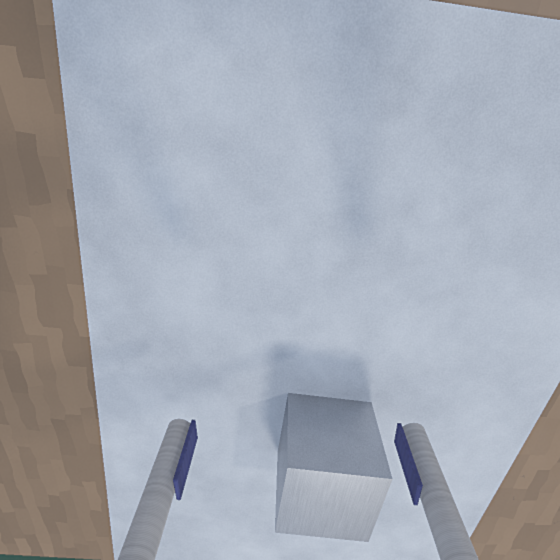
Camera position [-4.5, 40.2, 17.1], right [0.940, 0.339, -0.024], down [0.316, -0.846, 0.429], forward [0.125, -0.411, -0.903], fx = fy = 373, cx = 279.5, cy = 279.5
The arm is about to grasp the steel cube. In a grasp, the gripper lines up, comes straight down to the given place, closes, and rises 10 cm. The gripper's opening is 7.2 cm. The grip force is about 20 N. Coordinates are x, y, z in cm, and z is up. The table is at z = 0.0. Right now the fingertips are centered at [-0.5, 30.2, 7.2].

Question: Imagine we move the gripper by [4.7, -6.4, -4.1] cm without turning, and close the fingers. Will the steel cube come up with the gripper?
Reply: Yes

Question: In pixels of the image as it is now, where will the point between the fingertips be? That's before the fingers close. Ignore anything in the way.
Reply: [332, 473]

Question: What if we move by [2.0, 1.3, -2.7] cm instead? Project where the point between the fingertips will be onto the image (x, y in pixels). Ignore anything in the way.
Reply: [349, 370]

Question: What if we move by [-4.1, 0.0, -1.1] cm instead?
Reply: [194, 377]
